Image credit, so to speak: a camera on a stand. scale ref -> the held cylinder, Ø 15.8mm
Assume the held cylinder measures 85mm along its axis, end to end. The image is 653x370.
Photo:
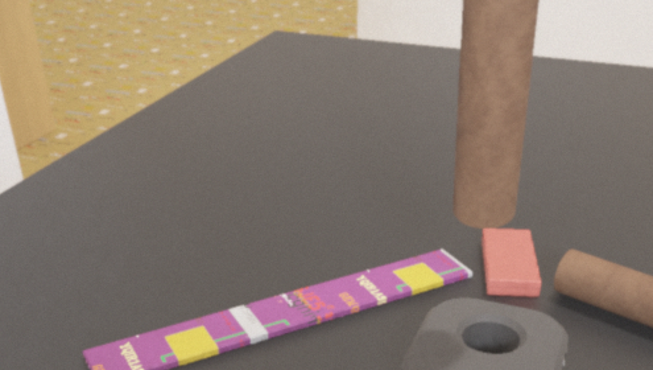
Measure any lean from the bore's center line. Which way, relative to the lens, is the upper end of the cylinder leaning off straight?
Toward the lens
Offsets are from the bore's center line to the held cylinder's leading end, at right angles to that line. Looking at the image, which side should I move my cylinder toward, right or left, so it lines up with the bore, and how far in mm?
Right, 5.6 mm
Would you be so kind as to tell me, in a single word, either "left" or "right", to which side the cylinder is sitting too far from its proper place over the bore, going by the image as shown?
left
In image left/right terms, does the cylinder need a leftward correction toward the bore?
No
